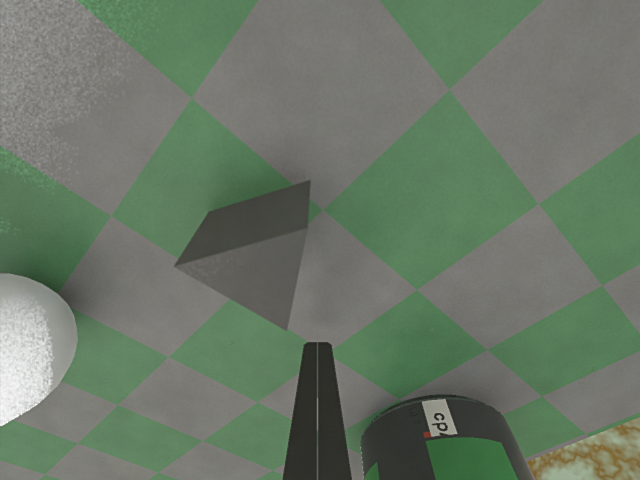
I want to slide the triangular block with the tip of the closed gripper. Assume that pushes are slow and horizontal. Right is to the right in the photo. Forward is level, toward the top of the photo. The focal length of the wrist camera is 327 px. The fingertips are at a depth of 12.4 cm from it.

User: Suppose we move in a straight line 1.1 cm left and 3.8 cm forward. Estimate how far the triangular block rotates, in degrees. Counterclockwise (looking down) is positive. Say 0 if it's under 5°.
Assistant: 0

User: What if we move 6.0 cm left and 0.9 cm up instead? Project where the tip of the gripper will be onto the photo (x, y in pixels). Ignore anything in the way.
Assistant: [147, 368]

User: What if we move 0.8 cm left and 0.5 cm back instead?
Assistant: [296, 356]

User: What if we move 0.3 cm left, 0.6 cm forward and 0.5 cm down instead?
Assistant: [308, 327]
